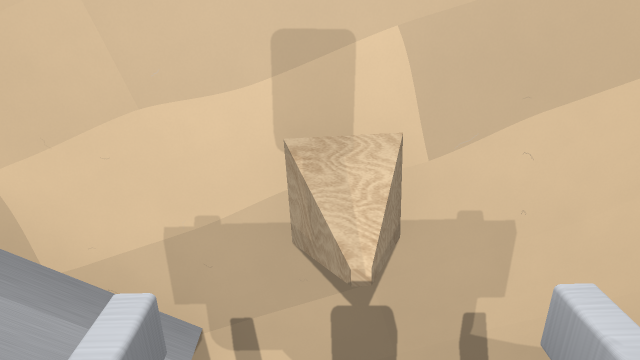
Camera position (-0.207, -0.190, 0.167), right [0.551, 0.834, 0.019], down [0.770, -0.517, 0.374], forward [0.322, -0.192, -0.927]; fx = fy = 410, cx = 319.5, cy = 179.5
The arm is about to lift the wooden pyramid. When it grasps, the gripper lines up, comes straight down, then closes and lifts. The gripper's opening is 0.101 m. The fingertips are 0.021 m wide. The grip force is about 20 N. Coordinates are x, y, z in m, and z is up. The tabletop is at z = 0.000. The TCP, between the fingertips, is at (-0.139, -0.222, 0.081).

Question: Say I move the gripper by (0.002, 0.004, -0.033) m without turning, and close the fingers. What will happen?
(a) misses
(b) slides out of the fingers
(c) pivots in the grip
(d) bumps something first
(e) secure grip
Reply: e

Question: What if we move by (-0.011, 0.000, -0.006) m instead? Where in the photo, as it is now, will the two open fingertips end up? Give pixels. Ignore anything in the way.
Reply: (142, 282) and (518, 273)
